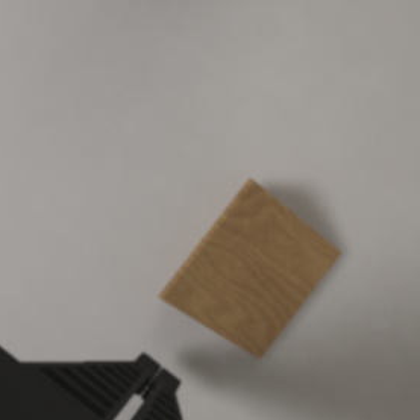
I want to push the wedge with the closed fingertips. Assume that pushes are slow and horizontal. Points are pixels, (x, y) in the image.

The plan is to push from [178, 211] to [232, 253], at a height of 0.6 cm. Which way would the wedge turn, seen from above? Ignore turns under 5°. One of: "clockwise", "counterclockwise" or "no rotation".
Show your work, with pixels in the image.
In the image, it goes mostly right.
The center of mass is at [243, 262].
The push's line passes through the center of mass.
Pushing right, through the center of mass, slides it with almost no turn.
Answer: no rotation
